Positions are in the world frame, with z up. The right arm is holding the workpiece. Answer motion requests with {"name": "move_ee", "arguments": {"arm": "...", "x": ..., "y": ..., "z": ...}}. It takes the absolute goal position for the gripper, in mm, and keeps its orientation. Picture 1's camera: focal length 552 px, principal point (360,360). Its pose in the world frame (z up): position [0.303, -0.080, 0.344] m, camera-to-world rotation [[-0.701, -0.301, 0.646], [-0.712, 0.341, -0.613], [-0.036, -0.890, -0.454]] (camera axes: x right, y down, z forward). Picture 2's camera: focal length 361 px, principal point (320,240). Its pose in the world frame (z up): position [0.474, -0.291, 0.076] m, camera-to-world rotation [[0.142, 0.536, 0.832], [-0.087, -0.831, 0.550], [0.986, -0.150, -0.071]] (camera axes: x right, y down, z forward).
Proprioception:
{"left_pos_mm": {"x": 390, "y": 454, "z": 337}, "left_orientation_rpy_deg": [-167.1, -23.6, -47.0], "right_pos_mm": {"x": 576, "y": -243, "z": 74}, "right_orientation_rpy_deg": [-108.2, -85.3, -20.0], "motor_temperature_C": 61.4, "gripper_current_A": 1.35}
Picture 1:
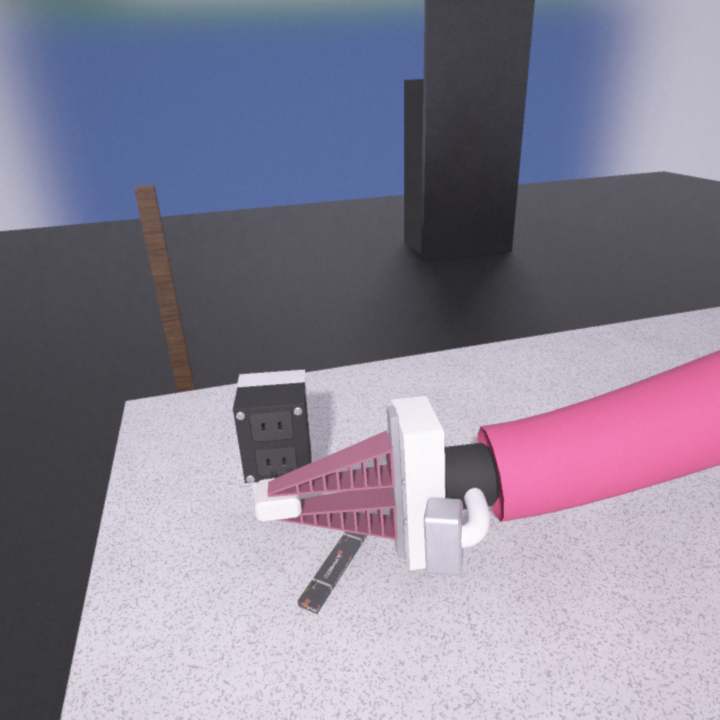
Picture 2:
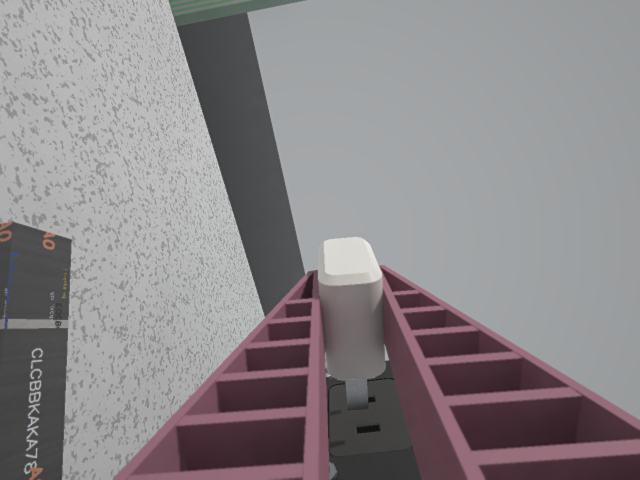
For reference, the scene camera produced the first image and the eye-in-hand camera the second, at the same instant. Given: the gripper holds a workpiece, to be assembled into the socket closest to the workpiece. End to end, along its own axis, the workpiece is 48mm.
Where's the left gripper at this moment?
{"x": 390, "y": 454, "z": 337}
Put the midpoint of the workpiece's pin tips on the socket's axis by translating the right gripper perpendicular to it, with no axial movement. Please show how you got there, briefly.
Now at {"x": 576, "y": -243, "z": 74}
Move by {"x": 2, "y": 2, "z": 2}
x: 576 + 2 = 578
y: -243 + 2 = -241
z: 74 + 2 = 76
=> {"name": "move_ee", "arguments": {"arm": "right", "x": 578, "y": -241, "z": 76}}
